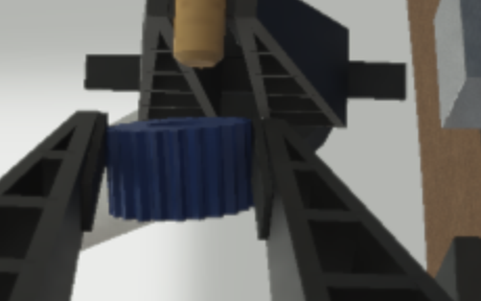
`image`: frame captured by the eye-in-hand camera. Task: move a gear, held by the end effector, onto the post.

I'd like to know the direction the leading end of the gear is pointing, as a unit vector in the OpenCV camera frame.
[-0.05, -0.99, -0.15]

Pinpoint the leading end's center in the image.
x=177, y=123

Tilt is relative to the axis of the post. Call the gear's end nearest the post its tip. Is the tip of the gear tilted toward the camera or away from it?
toward

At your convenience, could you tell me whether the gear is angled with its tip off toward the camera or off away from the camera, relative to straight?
Toward

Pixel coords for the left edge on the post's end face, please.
x=181, y=62

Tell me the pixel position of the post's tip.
x=198, y=63

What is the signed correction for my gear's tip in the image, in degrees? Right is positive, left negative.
6°

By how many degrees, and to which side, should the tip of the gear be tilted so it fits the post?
6° to the right

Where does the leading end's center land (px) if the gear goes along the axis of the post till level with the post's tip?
x=180, y=62

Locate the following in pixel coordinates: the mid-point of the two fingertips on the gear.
x=179, y=135

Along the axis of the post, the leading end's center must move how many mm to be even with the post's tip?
12.3 mm
